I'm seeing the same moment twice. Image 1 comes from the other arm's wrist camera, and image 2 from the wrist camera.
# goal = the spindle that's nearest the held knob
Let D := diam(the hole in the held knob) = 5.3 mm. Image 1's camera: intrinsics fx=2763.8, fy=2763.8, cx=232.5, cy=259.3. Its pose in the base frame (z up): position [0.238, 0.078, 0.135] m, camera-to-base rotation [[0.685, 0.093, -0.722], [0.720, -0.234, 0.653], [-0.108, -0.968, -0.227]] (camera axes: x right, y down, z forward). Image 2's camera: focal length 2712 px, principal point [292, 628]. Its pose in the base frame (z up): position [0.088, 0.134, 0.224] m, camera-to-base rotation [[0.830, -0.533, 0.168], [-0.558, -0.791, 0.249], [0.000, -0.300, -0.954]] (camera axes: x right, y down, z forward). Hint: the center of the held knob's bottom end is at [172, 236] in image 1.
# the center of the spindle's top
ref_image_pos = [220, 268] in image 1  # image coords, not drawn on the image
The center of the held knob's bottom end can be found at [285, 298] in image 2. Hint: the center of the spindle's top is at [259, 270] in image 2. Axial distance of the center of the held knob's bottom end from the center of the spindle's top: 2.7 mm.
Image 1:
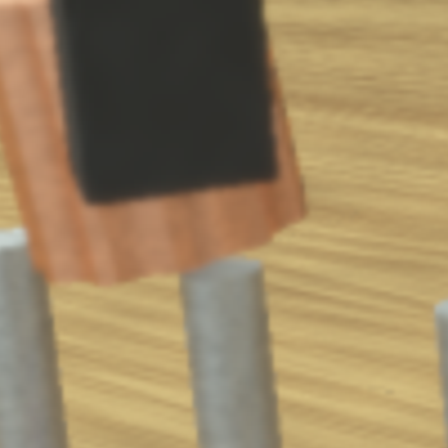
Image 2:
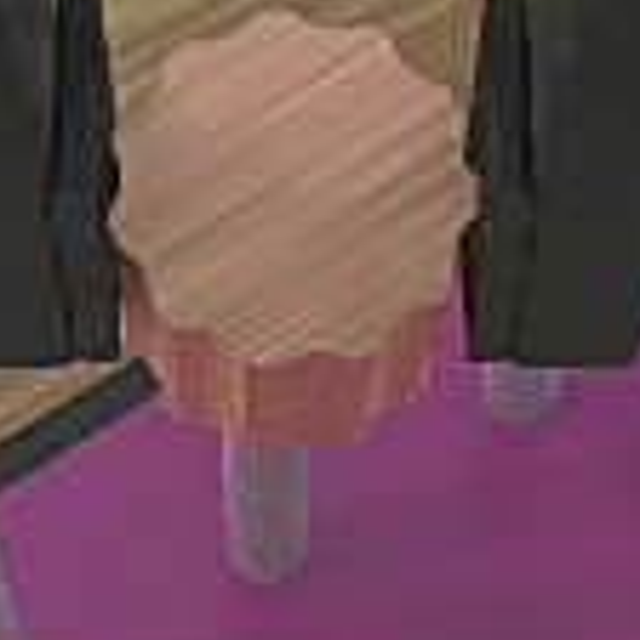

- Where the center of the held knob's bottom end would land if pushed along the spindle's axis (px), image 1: [177, 280]
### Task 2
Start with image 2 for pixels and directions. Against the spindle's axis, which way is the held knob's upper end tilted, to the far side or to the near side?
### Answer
Near side
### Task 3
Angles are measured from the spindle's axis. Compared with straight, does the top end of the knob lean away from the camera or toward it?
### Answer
toward
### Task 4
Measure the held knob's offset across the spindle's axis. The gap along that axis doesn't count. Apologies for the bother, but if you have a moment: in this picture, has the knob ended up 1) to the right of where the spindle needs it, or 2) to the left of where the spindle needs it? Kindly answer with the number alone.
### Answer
1
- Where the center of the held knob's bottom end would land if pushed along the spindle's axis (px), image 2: [285, 319]
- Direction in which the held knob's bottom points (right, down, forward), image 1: [0.23, 0.94, 0.27]
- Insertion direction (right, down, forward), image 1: [0.11, 0.97, 0.23]
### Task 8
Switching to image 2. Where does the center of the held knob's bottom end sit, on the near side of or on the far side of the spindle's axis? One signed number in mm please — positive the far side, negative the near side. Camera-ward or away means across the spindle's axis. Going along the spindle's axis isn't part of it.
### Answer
-2.8
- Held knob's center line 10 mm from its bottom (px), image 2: [290, 234]
